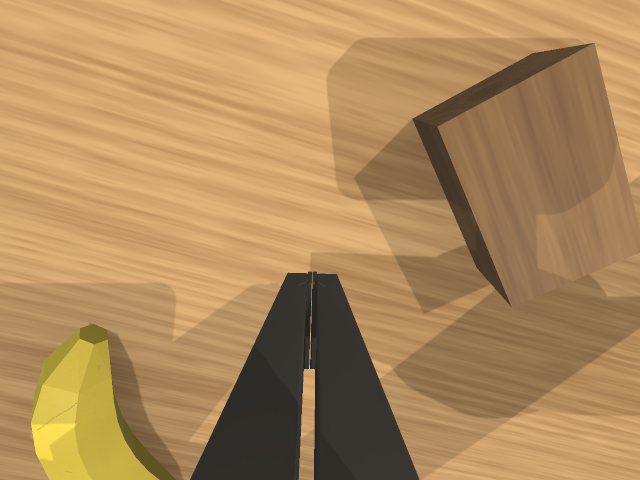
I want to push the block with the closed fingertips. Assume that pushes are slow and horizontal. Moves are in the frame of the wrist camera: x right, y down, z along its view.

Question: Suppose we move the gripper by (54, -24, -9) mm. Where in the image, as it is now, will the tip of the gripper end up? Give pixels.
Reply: (498, 202)

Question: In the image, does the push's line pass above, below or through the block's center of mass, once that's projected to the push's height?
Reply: Through it

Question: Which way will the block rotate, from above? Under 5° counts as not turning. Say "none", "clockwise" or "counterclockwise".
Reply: none

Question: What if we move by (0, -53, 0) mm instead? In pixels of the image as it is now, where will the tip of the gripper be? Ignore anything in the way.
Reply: (312, 112)
